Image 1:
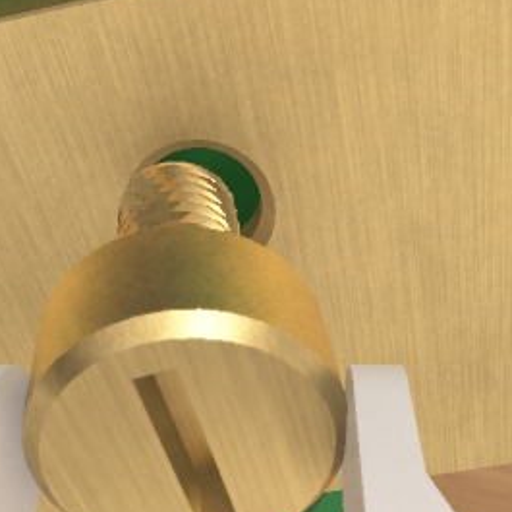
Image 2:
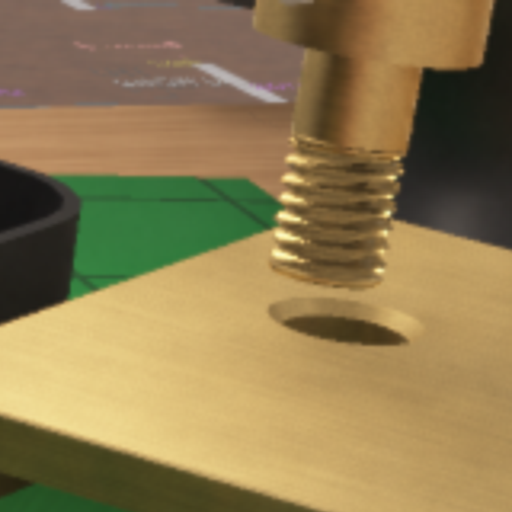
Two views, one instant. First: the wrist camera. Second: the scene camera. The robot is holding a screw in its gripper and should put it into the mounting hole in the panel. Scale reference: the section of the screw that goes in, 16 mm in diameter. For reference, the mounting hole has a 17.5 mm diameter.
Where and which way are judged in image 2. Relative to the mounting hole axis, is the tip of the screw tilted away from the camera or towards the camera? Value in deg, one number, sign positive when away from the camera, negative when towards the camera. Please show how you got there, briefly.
Tip at (323, 275)
30 mm back along its center line: (365, 51)
If it were straight, that would be at (358, 53)
The difference has a component of 3.7 px away from the camera
At about 1.65 px/mm, that's 3.7 / 1.65 = 2.2 mm
Its rear end leans asin(2.2 / 30) = 4° that way, so its tip points towards the camera
Answer: -4

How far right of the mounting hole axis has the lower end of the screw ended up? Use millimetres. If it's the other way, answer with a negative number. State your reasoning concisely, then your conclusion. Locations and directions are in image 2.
Tip at (323, 275), mounting hole at (346, 321)
Gap along the axis ≈ 5.9 mm
Pushed straight in, it lands at (317, 317)
Its miss has a component of 29.8 px left
Scale that way ≈ 7.51 px/mm
Offset = 29.8 / 7.51 = 4.0 mm
Answer: -4.0

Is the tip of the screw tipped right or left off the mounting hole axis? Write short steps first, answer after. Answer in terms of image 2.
Tip at (323, 275)
30 mm back along its center line: (365, 51)
If it were straight, that would be at (358, 53)
The difference has a component of 6.3 px right
At about 7.68 px/mm, that's 6.3 / 7.68 = 0.8 mm
Its rear end leans asin(0.8 / 30) = 2° that way, so its tip points left
Answer: left
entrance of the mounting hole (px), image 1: (200, 213)
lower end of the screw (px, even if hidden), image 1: (177, 215)
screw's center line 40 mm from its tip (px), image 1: (188, 411)
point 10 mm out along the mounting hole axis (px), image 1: (198, 251)
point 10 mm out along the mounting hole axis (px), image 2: (358, 248)
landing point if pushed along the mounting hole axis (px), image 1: (179, 194)

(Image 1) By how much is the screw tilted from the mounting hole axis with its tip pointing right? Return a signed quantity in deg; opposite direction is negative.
-4

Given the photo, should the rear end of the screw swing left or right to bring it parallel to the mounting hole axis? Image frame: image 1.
left
